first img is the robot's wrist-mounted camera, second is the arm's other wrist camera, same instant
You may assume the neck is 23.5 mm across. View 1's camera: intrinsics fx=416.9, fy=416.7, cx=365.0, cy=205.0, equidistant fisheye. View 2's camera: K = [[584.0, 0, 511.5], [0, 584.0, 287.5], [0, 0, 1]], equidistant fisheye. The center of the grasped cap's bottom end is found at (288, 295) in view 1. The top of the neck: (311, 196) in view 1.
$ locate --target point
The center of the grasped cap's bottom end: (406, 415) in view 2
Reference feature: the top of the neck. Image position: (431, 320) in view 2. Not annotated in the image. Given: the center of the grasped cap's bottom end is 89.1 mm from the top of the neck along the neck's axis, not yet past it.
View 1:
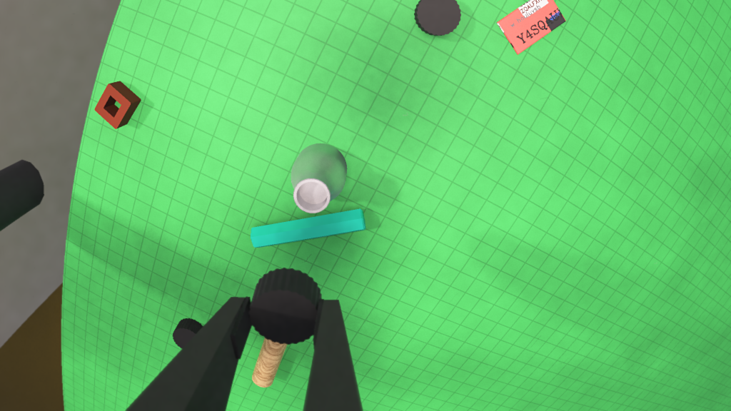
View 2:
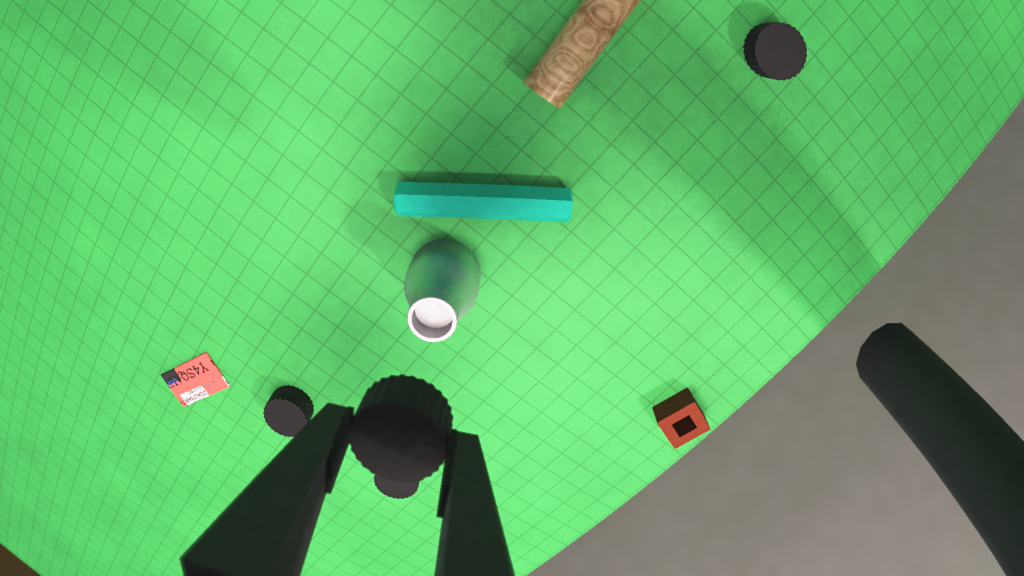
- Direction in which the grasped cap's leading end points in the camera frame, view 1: [-0.05, -0.42, 0.91]
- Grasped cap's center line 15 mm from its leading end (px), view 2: (396, 442)
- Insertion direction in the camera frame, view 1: [0.00, -0.38, 0.92]
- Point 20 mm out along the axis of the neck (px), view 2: (426, 341)
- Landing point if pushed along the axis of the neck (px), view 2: (438, 297)
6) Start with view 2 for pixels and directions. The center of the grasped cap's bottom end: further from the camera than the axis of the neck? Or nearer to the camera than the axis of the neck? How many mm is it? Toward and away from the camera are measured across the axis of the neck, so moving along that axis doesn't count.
Nearer, 12.3 mm
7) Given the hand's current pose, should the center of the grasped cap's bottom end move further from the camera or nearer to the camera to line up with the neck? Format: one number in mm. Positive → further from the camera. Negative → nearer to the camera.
12.3
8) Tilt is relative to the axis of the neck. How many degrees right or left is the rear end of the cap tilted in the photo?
2.8° left.
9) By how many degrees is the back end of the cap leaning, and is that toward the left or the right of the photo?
2.8°, toward the left.
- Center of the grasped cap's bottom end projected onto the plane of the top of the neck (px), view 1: (311, 214)
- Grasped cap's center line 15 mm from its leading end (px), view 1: (284, 317)
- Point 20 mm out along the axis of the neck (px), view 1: (307, 209)
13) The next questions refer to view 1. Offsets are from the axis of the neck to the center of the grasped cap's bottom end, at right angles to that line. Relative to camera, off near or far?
Far
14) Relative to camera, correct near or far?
Near
